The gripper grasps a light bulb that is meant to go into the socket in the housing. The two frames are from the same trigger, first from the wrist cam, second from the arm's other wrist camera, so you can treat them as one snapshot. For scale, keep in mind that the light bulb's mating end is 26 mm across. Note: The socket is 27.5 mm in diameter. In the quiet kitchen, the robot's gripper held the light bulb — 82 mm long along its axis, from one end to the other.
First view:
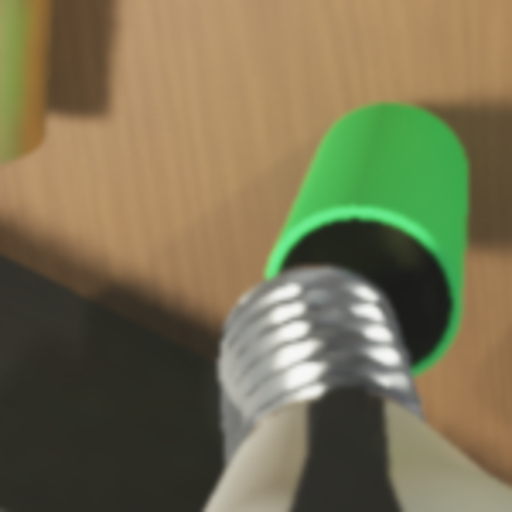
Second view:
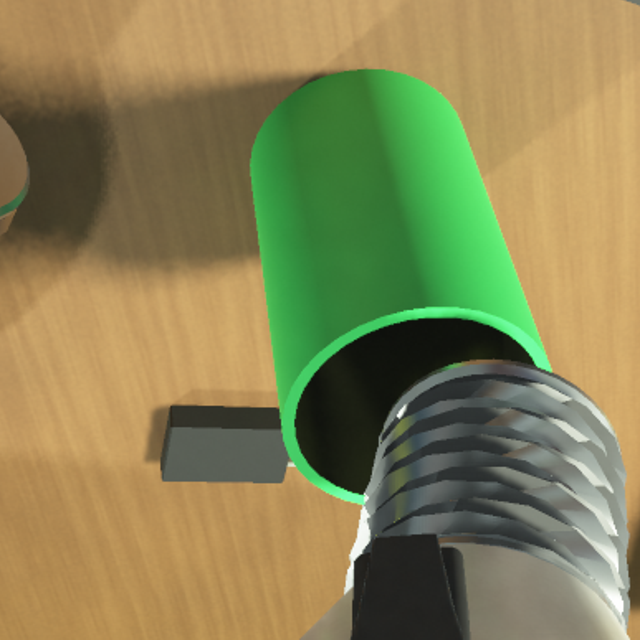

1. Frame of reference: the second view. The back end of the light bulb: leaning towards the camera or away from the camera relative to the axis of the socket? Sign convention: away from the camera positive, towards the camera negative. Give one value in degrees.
-11

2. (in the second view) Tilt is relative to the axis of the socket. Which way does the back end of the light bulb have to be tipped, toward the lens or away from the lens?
Away from the lens
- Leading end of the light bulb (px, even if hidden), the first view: (307, 335)
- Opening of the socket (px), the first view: (362, 299)
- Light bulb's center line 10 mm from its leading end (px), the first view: (316, 384)
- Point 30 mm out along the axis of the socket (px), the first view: (331, 428)
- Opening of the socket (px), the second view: (419, 412)
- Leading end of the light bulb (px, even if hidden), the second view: (500, 453)
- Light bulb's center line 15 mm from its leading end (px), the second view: (489, 563)
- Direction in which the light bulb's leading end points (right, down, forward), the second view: [0.14, -0.38, 0.91]
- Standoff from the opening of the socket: 8.4 mm
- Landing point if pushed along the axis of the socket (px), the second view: (482, 394)
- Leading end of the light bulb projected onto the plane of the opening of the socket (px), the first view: (317, 304)

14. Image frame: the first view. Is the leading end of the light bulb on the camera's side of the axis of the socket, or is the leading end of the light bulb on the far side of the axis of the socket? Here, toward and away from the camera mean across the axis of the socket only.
Far side

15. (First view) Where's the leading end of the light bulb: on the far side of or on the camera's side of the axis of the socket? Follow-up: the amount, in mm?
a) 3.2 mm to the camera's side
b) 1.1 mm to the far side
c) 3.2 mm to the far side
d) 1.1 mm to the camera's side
c
